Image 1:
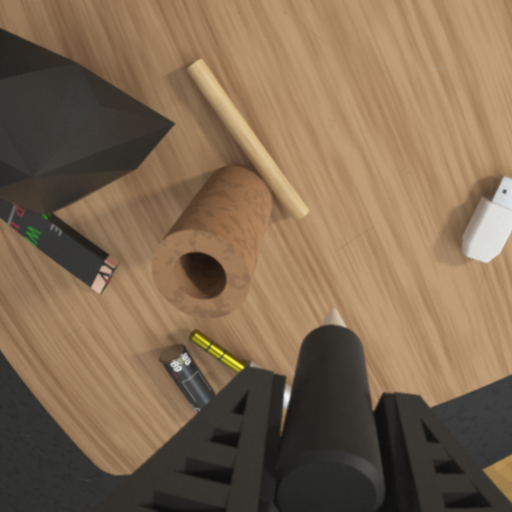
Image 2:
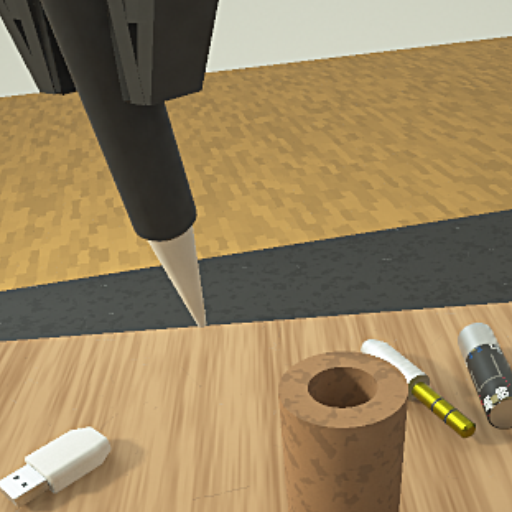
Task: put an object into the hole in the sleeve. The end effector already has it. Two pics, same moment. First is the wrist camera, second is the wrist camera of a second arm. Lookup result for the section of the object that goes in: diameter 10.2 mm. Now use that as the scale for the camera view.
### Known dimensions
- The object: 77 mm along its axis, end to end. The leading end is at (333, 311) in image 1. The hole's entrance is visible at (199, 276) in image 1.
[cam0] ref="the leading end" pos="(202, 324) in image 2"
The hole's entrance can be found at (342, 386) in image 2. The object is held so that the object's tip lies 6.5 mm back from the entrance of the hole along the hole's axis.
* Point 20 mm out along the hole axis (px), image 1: (180, 315)
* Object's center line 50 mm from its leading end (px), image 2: (131, 123)
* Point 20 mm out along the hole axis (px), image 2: (342, 304)
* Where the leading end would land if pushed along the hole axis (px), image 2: (206, 348)
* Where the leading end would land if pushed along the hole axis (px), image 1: (332, 298)
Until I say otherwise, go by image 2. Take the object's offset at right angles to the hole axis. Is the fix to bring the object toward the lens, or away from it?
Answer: Toward the lens, 21.1 mm.
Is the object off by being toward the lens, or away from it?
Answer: Away from the lens, 21.1 mm.
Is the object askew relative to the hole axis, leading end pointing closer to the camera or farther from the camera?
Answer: Farther
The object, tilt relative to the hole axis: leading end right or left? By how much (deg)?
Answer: Right, 5°
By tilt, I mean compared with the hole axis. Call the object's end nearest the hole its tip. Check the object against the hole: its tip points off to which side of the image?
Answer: Right
